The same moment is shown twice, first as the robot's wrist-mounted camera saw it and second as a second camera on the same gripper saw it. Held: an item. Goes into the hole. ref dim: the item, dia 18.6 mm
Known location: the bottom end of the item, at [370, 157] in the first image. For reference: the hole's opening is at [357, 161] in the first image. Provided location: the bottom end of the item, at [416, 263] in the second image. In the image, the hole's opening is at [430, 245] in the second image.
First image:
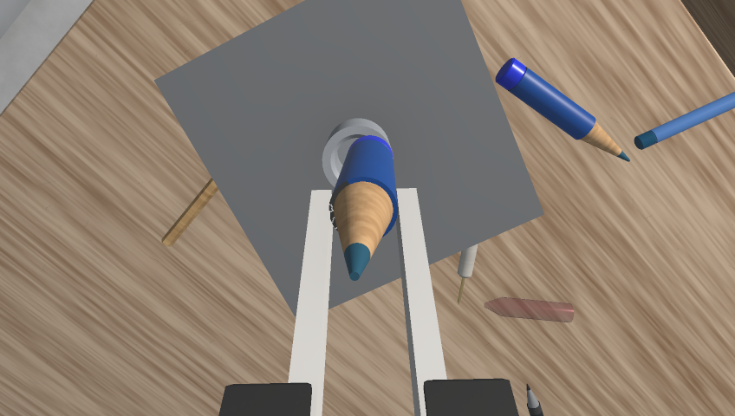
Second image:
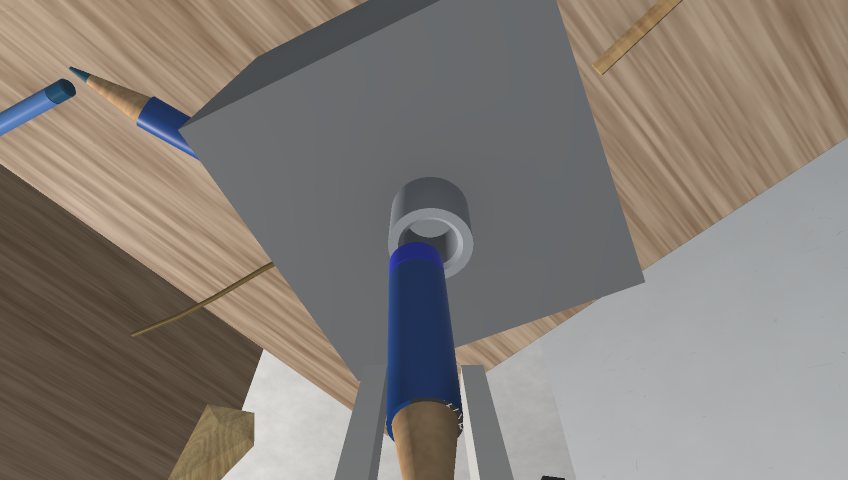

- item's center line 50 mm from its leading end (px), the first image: [365, 190]
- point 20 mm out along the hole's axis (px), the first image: [357, 172]
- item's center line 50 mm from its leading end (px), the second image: [421, 365]
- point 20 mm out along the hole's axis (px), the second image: [431, 278]
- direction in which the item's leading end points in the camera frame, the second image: [-0.04, -0.51, 0.86]
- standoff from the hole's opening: 7 mm
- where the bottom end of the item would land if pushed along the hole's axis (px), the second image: [416, 252]
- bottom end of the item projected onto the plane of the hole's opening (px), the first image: [369, 154]
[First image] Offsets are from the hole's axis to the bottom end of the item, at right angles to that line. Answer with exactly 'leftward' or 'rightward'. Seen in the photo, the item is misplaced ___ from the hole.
rightward
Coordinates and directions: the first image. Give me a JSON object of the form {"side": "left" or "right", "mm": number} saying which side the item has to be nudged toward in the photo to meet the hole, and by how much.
{"side": "left", "mm": 5}
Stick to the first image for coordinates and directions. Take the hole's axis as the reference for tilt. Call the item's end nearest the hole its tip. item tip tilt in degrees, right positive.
2
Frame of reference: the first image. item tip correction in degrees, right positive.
-2
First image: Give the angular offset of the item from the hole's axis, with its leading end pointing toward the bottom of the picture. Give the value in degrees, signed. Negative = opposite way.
0
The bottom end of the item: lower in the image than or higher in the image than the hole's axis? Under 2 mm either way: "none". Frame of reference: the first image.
higher
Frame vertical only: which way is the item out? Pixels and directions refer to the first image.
Toward the top
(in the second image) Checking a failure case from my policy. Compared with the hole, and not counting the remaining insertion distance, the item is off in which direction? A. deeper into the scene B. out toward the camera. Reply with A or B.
A
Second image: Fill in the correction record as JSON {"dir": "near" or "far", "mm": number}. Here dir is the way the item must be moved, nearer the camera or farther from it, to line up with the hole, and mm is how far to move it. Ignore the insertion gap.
{"dir": "near", "mm": 3}
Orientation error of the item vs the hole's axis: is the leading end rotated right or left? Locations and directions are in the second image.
left
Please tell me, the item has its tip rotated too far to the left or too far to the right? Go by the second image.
Too far to the left.
